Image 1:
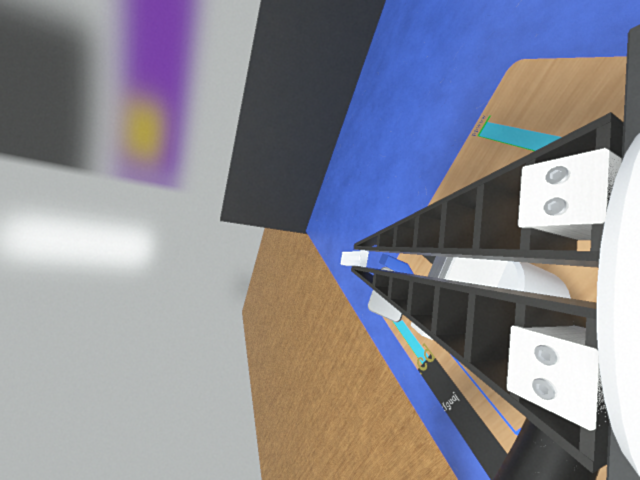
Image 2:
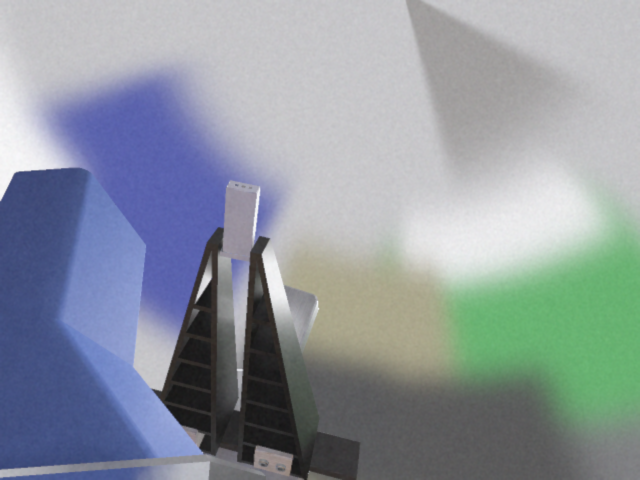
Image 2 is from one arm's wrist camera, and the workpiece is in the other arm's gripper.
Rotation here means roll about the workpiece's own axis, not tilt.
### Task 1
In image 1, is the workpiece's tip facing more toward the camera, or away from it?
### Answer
away
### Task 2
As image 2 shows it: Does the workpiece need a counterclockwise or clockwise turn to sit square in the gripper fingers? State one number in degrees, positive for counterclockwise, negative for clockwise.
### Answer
-7
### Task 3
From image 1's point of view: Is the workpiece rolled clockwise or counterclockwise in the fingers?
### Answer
clockwise
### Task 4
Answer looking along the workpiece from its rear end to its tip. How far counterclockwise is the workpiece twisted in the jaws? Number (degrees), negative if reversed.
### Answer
-7
